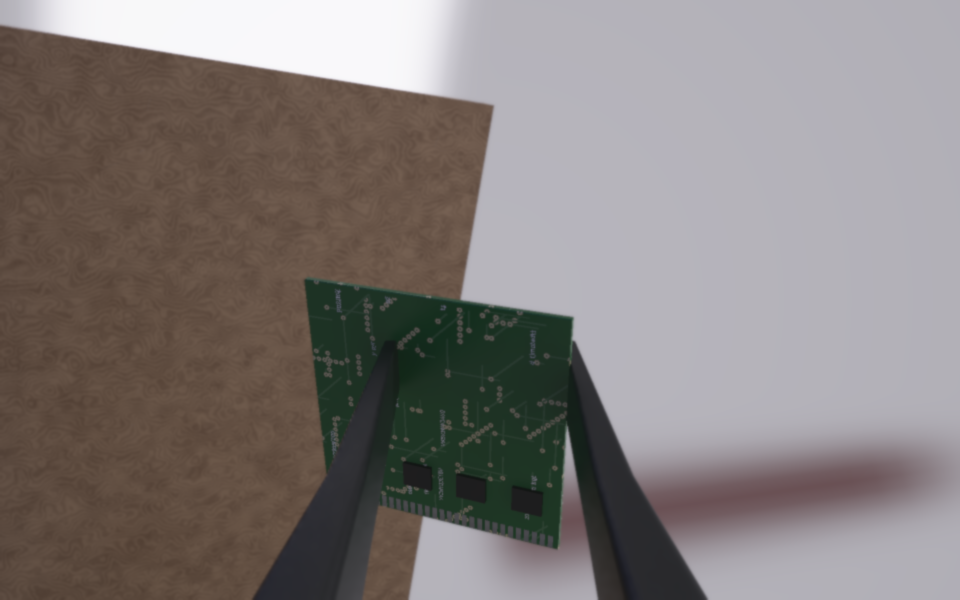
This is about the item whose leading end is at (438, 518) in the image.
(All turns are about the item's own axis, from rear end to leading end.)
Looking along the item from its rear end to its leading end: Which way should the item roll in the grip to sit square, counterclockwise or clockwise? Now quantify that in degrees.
Counterclockwise, 19 degrees
